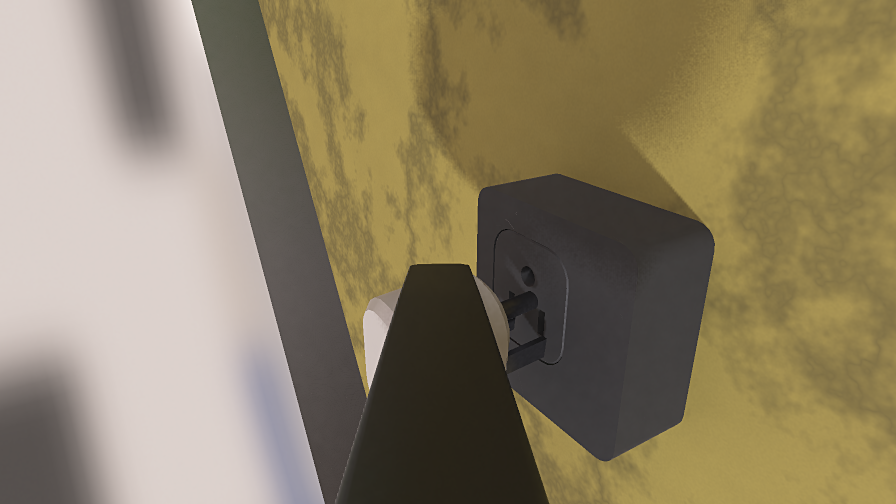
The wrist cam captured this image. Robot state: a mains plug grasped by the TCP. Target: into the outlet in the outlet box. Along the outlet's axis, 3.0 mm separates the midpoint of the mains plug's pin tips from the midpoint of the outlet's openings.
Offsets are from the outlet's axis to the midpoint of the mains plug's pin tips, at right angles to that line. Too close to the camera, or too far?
Too close.
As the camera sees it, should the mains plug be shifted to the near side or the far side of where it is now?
the far side
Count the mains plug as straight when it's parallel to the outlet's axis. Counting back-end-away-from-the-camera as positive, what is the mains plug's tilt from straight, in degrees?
2.4 degrees
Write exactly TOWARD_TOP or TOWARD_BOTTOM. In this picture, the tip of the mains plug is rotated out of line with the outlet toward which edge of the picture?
TOWARD_TOP
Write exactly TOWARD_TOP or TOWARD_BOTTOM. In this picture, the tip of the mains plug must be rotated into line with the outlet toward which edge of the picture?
TOWARD_BOTTOM
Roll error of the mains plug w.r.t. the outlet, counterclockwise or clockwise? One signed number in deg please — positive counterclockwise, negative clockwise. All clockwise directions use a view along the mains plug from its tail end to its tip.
-9.7
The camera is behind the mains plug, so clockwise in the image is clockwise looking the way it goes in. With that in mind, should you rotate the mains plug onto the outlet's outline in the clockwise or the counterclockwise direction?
Rotate it in the counterclockwise direction.
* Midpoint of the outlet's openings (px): (526, 296)
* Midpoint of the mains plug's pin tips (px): (531, 316)
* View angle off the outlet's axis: 54.7°
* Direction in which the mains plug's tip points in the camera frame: [0.84, -0.28, 0.46]
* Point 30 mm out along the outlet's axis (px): (430, 326)
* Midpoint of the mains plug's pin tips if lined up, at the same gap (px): (517, 299)
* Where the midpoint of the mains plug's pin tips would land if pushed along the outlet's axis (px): (539, 314)
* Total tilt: 4.3°
